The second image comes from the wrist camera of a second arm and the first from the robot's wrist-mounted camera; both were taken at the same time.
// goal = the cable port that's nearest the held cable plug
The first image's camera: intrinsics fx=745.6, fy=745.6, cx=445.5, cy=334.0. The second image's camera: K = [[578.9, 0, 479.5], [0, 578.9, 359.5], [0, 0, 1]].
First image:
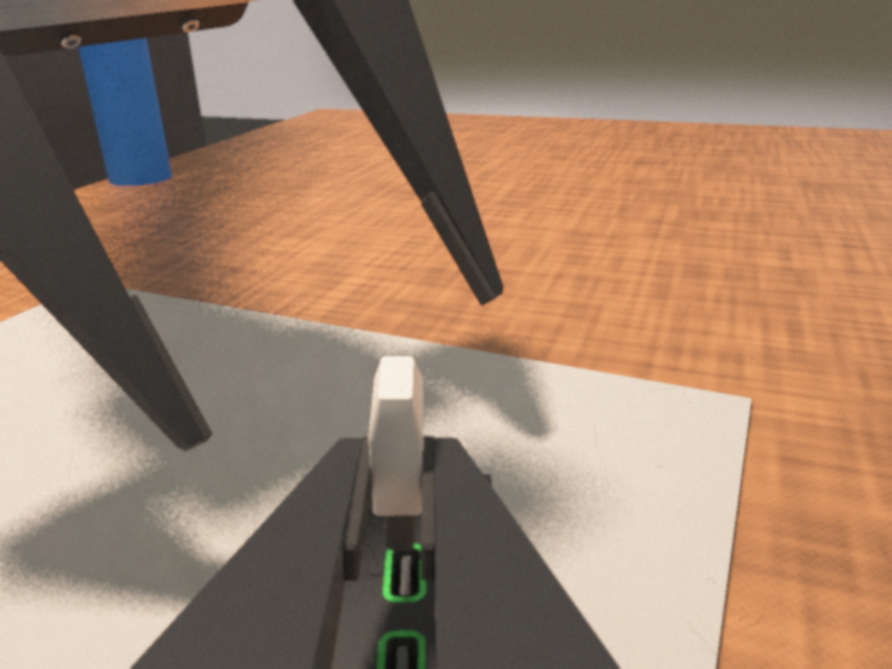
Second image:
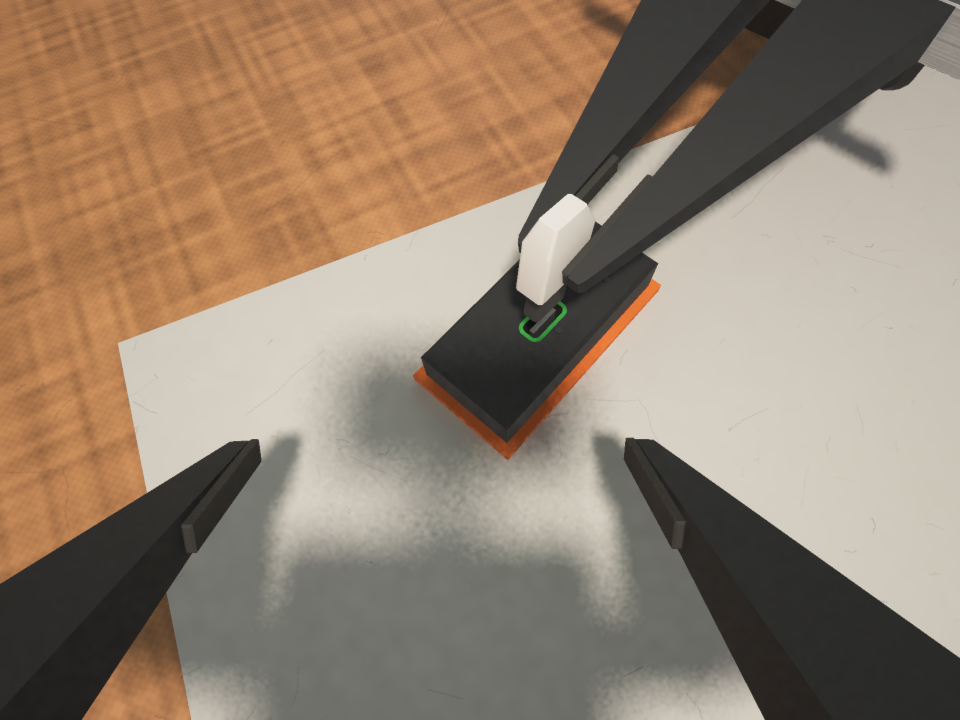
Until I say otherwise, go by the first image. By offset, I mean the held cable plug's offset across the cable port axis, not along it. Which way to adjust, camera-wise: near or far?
Near.
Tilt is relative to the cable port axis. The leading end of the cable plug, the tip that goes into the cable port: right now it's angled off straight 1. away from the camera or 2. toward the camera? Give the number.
1
